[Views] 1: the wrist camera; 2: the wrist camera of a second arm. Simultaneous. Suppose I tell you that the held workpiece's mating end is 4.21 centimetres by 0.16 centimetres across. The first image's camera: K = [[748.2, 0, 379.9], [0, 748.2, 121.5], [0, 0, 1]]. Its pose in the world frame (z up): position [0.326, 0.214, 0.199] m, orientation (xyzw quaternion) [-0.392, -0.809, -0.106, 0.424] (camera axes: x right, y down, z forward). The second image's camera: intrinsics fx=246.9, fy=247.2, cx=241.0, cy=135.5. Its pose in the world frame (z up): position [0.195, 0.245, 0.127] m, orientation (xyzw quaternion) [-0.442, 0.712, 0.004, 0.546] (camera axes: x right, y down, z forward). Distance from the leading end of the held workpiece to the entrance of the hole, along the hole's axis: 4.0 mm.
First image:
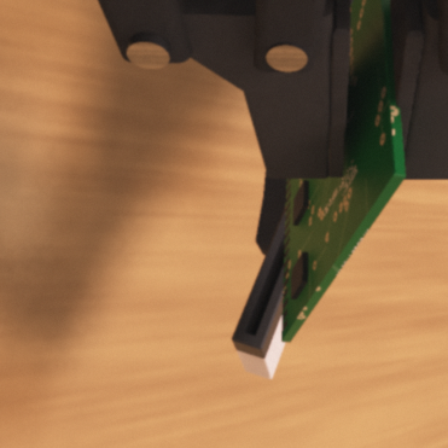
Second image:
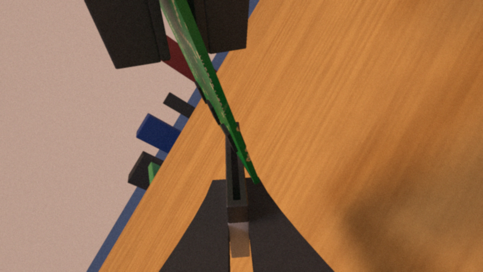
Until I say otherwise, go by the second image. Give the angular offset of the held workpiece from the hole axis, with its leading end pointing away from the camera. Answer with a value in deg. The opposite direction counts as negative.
11.7
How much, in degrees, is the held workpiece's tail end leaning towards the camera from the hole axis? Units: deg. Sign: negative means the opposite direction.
11.7
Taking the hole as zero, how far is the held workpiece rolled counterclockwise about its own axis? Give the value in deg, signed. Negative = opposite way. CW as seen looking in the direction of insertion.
18.4
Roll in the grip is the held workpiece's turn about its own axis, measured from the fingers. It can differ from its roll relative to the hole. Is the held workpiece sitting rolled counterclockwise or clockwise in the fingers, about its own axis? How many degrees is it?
Counterclockwise, 0.9 degrees
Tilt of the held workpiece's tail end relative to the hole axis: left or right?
Left
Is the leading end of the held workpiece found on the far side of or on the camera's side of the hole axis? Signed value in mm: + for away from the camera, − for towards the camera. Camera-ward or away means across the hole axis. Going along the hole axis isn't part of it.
3
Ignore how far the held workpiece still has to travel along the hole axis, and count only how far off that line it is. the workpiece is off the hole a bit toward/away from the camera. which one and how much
away, 3 mm
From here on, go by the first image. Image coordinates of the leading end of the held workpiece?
(288, 235)
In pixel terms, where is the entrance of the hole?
(291, 231)
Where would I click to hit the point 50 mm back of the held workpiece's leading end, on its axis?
(378, 68)
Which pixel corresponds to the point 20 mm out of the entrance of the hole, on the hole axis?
(285, 185)
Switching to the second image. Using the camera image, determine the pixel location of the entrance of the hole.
(234, 154)
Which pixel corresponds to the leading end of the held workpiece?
(231, 140)
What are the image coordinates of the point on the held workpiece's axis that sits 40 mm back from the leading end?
(180, 29)
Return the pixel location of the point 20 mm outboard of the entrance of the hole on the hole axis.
(230, 101)
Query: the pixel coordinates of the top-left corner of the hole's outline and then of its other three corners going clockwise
(229, 124), (234, 123), (240, 199), (233, 200)
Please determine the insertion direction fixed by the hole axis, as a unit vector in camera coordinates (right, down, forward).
[0.04, 0.84, 0.54]
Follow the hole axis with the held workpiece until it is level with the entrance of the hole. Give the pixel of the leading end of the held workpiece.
(231, 150)
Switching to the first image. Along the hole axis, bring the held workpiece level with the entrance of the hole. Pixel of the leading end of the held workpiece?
(289, 243)
